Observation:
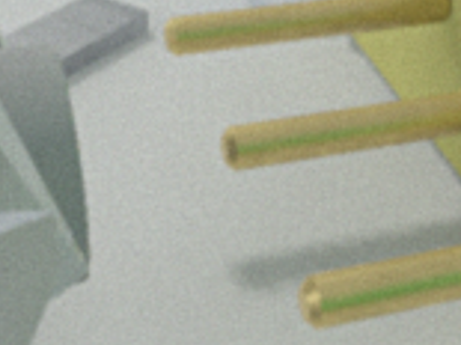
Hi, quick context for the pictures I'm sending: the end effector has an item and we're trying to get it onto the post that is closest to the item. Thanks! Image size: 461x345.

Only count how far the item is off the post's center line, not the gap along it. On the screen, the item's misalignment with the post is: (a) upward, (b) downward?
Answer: (a) upward

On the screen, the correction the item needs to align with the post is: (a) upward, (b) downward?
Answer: (b) downward
